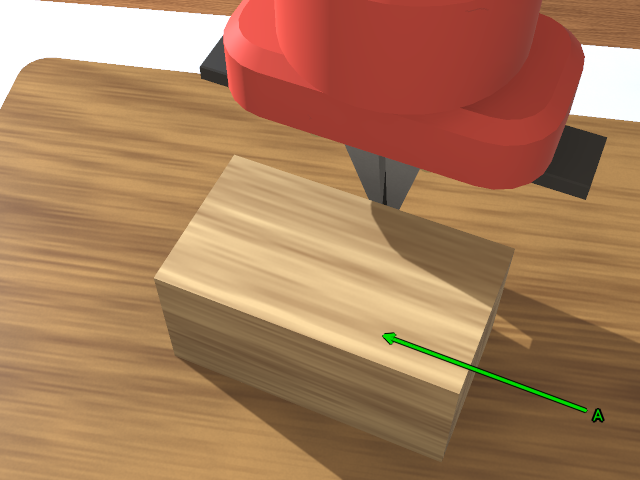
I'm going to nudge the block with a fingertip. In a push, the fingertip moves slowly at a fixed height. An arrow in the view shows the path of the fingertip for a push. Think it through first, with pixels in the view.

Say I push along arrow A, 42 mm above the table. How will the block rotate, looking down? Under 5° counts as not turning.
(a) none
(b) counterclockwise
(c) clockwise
Center of mass: [335, 305]
Path: [585, 410] to [385, 335]
Looking along the push, its line passes 15 mm left of the center of mass.
Pushing on the left turns it clockwise.
Answer: c
